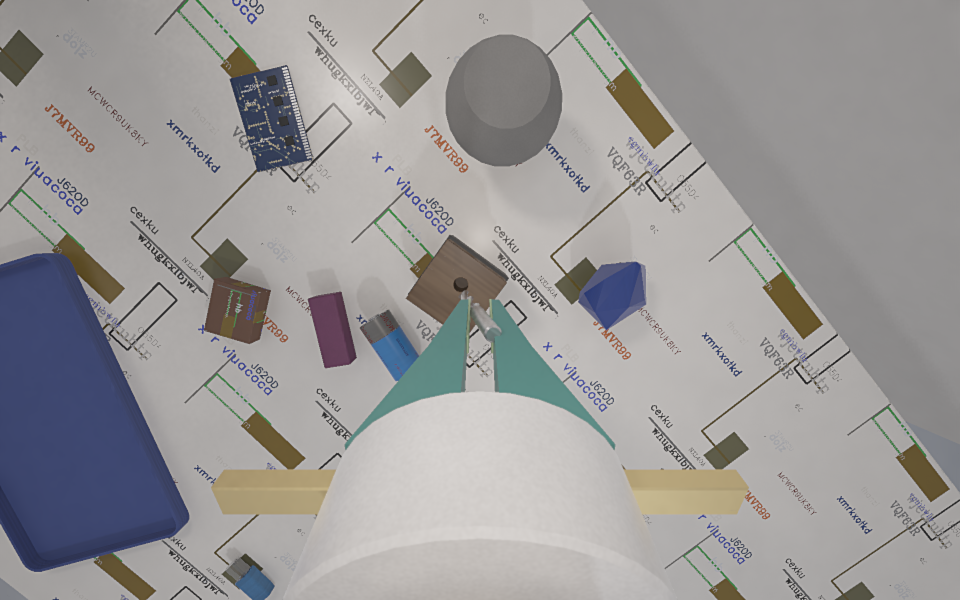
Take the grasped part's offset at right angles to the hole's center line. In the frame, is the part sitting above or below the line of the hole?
Below
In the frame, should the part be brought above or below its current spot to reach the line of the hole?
Above
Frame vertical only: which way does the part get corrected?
Toward the top
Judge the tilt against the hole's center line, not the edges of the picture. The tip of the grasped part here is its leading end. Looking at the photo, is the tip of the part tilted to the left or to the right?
To the left.
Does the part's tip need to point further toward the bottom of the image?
Yes
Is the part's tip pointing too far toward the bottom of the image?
No
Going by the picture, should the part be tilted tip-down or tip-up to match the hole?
tip-down
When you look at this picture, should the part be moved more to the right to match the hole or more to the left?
left
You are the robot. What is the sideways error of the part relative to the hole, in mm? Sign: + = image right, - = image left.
+2 mm
